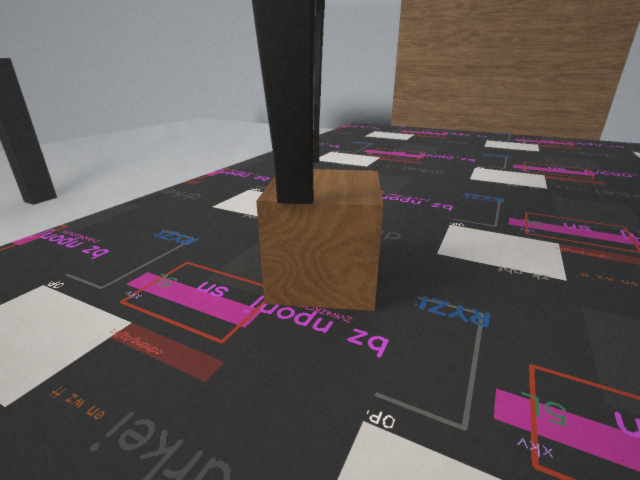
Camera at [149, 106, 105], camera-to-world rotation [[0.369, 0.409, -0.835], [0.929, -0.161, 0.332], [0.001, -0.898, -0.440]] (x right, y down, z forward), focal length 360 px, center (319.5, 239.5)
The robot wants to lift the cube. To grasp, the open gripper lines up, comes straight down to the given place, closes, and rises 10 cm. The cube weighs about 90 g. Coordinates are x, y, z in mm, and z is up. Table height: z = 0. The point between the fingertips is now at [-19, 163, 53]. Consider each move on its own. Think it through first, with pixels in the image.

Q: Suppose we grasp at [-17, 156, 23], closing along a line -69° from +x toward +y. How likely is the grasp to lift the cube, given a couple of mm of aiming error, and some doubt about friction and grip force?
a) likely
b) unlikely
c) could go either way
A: Open fingertips: [237, 255] and [333, 220]
Their height above the table: 23 mm
Way in: a finger hits the cube at [337, 170].
Answer: b

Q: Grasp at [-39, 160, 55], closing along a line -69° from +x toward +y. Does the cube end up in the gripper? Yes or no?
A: Open fingertips: [231, 175] and [326, 155]
Their height above the table: 55 mm
Way in: clear.
Between the pads: nothing. They close 2 mm short of it.
Answer: No

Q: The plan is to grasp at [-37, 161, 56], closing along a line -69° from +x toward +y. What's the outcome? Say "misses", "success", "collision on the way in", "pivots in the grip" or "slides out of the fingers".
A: Open fingertips: [233, 175] and [328, 155]
Their height above the table: 56 mm
Way in: clear.
Between the pads: nothing. They close 3 mm short of it.
Answer: misses
